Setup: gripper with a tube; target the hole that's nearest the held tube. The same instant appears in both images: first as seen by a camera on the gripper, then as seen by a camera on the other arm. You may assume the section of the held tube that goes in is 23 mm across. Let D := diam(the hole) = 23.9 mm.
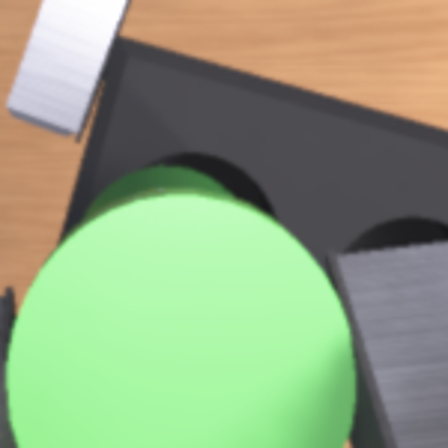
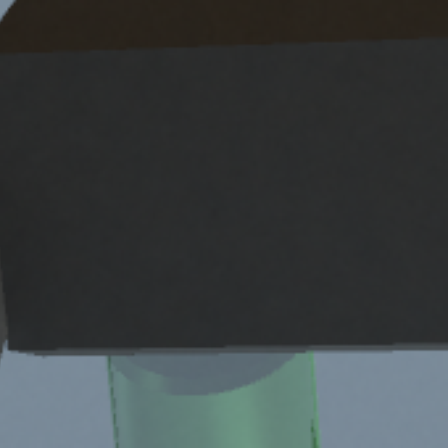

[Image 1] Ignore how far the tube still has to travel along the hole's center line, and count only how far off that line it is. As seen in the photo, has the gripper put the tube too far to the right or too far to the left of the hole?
It has put it too far to the left.
